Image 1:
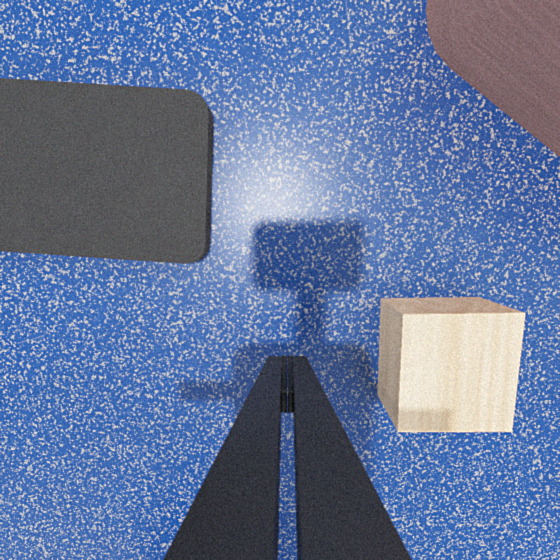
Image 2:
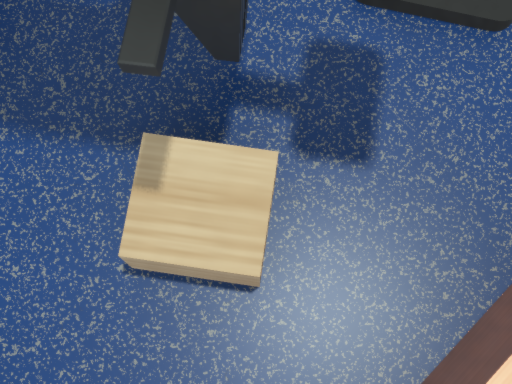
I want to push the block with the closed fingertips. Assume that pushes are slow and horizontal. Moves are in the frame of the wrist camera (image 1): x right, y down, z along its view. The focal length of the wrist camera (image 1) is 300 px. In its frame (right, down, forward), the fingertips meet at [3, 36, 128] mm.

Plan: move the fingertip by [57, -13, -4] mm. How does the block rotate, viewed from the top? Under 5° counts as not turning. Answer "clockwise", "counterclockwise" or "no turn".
clockwise
